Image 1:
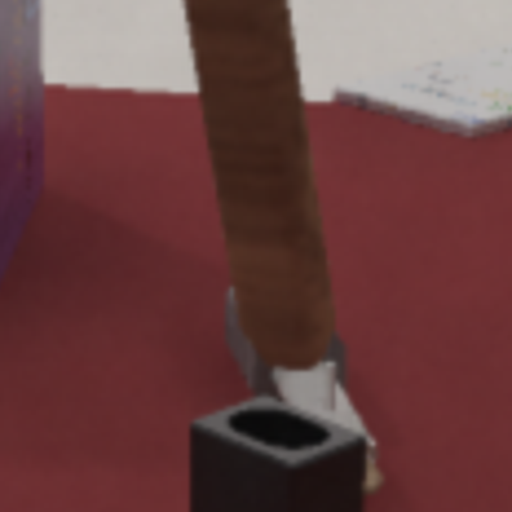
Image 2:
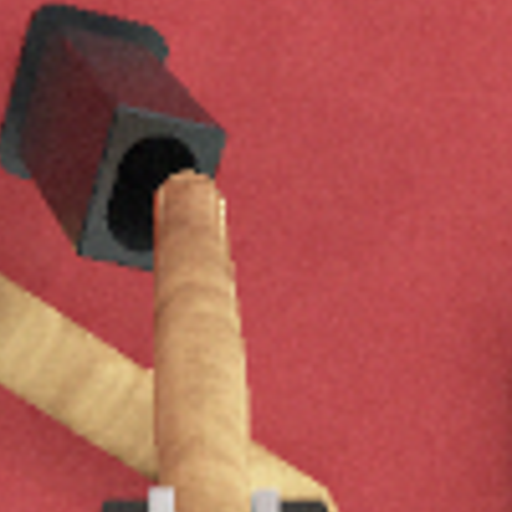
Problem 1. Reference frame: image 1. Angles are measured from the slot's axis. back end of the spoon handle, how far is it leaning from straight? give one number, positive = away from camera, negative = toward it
-8°
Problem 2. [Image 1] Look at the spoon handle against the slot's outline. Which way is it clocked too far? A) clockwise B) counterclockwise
B
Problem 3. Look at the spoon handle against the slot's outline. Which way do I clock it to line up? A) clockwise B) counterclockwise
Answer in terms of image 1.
A
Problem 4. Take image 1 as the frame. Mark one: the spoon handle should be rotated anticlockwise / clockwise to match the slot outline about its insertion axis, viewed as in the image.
clockwise
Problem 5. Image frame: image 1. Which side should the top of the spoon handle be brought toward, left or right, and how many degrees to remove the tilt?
Right, 10°
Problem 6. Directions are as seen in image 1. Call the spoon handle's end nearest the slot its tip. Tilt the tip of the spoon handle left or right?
Left
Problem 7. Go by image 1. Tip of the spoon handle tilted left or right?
Right
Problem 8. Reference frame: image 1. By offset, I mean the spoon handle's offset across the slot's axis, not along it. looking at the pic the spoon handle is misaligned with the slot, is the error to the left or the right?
to the right
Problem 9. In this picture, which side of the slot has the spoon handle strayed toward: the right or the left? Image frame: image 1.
It has strayed toward the right.
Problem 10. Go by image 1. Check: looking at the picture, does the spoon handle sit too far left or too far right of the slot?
Too far right
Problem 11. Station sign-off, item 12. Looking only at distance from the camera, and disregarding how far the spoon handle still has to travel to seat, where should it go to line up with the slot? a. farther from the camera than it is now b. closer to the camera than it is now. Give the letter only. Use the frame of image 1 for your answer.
b
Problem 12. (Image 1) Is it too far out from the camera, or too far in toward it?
Too far out from the camera, 1.4 mm.
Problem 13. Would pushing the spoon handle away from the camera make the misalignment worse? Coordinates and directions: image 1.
Yes
